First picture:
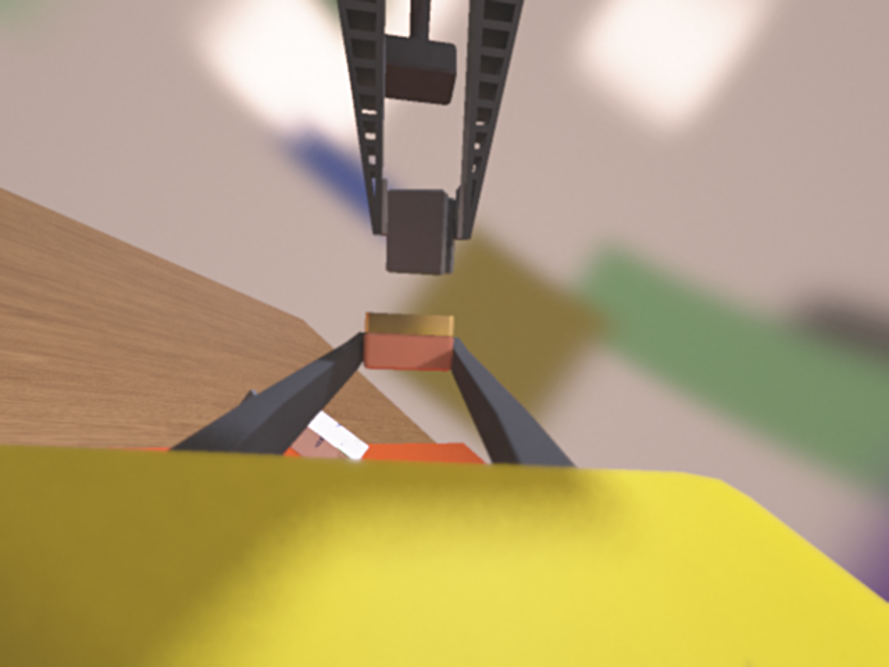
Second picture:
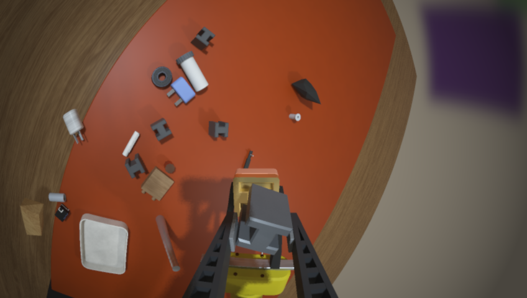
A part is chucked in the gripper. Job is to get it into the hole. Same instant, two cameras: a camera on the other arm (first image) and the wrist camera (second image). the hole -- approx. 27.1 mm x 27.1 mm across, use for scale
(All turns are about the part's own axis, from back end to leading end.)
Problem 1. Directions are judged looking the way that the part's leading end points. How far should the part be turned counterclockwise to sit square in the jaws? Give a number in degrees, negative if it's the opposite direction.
21.1
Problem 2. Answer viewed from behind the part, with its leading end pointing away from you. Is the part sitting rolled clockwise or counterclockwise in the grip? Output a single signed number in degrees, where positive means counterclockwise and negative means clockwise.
-21.1
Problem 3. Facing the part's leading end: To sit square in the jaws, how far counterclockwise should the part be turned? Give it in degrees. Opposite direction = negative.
-21.1
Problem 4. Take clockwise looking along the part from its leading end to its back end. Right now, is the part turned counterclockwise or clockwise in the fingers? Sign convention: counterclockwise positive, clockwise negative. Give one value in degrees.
21.1
